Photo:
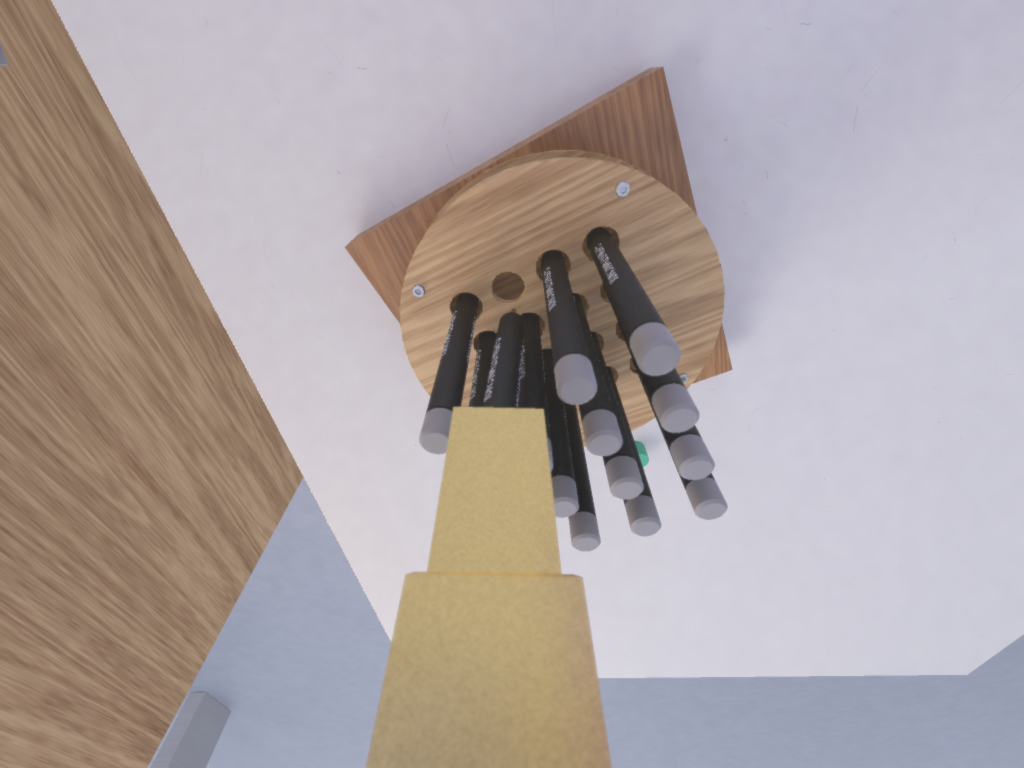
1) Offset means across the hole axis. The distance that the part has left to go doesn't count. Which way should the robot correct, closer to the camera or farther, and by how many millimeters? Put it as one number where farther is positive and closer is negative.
-4 mm
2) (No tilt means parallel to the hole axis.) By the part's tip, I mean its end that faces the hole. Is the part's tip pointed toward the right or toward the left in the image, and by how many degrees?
Toward the right, 3°
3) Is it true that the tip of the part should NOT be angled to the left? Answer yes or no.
no
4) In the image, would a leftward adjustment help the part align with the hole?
Yes
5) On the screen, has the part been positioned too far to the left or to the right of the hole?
It has been positioned too far to the right.
